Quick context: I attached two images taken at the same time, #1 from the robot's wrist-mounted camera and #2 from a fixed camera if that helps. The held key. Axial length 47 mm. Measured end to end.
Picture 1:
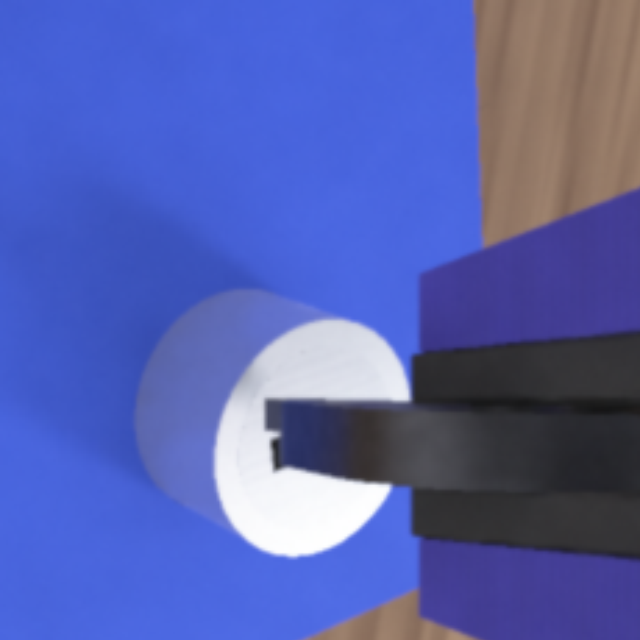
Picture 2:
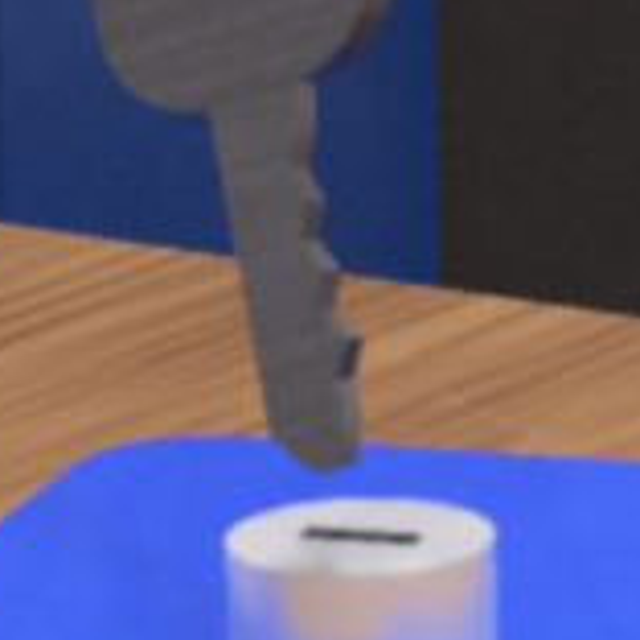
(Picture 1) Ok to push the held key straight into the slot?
No. Tilt the held key's back end 4.8° down in the image and 23.8° farther from the camera, pivoting on its tip. Turn it 14.6° counterclockwise, as seen from its back end. Shift the held key 0.13 cm down in the image and 0.47 cm farther from the camera. Then guide it straight in.
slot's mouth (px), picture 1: [317, 439]
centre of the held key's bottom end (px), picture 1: [305, 413]
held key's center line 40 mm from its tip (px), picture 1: [575, 444]
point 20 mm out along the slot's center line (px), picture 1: [511, 526]
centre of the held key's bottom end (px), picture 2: [333, 468]
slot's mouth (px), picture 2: [360, 536]
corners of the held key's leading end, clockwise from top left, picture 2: [310, 472], [338, 465], [356, 464], [328, 472]
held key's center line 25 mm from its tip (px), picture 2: [263, 96]
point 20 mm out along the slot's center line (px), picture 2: [353, 235]
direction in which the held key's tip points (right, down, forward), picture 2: [0.20, 0.97, -0.15]
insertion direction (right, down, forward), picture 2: [-0.01, 0.98, 0.22]
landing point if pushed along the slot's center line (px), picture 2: [334, 517]
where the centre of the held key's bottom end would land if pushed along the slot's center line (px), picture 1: [277, 401]
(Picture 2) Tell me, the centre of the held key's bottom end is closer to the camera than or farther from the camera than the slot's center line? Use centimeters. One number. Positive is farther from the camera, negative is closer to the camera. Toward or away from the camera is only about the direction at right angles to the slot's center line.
0.46
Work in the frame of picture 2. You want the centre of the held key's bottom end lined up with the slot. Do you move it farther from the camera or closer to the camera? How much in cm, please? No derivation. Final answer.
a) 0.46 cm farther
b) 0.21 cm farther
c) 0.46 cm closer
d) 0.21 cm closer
c
